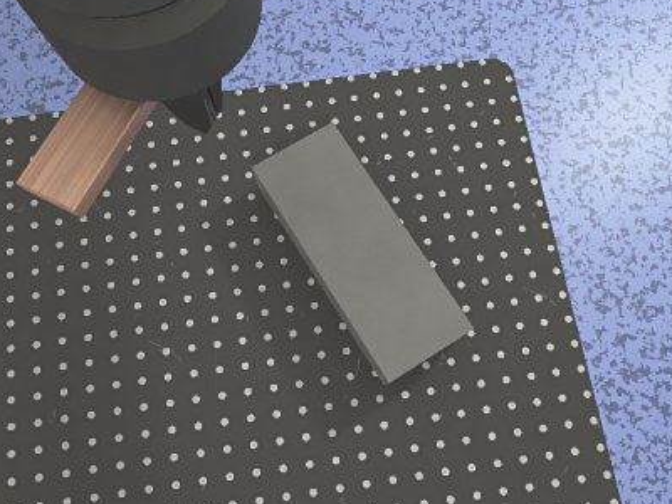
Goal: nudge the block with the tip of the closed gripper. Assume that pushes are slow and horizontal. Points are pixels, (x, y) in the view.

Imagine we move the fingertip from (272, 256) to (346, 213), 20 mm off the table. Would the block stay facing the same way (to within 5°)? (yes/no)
no
